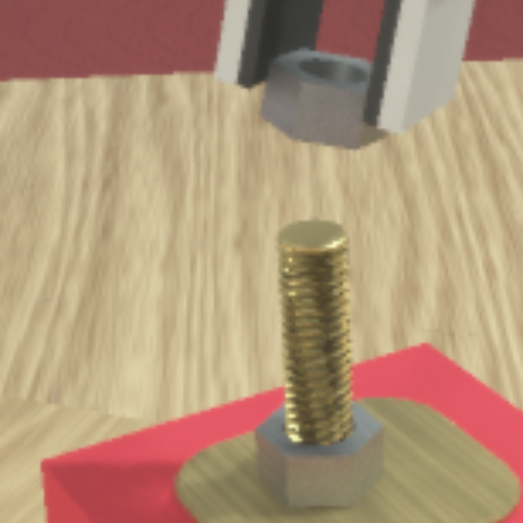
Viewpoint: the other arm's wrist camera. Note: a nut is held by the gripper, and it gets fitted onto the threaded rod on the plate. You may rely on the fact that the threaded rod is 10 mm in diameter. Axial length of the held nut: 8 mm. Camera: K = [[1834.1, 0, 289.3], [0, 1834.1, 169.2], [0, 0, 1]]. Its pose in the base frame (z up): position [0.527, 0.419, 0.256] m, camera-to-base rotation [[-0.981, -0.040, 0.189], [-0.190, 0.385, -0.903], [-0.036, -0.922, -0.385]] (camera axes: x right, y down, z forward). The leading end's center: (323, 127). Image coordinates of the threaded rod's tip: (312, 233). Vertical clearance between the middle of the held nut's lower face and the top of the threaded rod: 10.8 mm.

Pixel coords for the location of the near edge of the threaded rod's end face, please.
(312, 248)

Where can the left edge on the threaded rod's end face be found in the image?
(277, 234)

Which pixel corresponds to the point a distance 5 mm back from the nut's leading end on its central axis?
(330, 94)

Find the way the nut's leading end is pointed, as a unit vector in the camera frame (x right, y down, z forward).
[-0.17, 0.93, 0.34]

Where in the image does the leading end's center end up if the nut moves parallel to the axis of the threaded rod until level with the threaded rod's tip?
(326, 197)

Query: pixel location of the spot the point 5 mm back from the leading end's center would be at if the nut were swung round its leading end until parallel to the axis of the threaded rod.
(322, 94)

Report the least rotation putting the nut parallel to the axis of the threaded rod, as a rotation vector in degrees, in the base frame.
[-5, 11, 0]

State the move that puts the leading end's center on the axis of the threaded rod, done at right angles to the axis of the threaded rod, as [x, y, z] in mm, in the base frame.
[-0.3, 12.4, 0.0]

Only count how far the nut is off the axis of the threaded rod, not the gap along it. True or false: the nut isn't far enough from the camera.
False

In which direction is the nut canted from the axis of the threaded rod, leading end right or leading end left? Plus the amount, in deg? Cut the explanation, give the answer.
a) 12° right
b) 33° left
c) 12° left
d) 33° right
c

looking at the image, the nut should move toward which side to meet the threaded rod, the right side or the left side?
the left side

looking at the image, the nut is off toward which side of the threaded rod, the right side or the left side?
the right side

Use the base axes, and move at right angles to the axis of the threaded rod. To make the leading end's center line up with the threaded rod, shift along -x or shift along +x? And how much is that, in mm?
0.3 mm -x

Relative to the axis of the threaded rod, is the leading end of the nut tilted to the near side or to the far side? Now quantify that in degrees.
3° to the near side

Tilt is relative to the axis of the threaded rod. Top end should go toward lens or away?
toward
